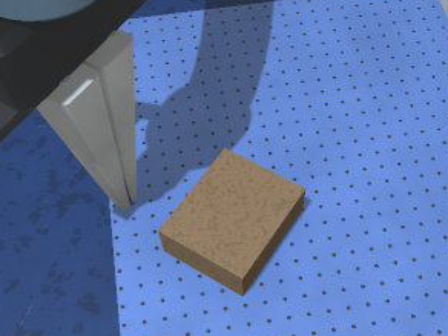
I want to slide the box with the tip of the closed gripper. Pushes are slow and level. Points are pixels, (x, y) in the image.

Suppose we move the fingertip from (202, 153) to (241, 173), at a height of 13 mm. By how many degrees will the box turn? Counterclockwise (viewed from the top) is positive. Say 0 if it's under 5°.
-17

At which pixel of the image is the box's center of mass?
(233, 220)
